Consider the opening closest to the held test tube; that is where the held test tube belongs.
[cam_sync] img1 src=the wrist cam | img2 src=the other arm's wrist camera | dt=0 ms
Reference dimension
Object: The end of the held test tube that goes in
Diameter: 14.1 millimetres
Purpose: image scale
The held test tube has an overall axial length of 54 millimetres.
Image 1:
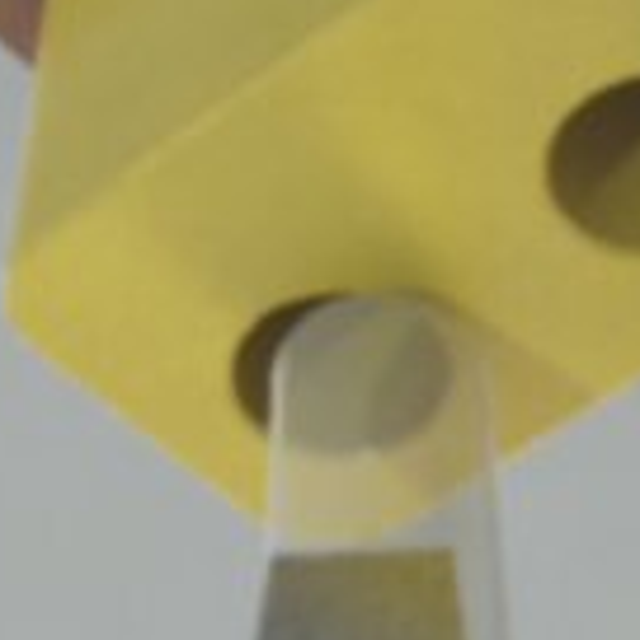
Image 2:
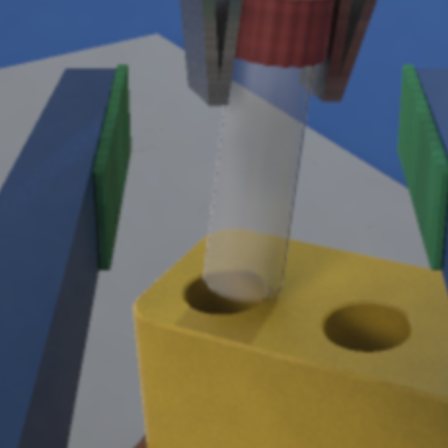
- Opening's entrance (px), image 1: (339, 378)
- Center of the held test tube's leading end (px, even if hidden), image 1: (381, 374)
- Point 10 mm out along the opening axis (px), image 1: (338, 486)
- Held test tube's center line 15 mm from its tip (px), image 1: (383, 508)
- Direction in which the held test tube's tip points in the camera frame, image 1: [-0.01, -0.44, 0.90]
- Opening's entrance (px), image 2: (224, 290)
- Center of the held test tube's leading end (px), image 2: (242, 284)
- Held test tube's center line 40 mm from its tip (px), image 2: (270, 68)
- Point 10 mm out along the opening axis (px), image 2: (221, 241)
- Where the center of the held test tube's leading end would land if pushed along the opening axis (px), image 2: (243, 295)
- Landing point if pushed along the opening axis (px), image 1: (380, 351)
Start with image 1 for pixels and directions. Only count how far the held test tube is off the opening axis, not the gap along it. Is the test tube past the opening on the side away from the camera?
No
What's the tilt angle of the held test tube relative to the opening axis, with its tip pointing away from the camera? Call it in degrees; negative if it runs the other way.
10
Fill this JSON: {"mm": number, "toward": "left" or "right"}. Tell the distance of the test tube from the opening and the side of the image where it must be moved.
{"mm": 2.7, "toward": "left"}
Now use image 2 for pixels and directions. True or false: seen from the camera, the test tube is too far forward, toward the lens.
True
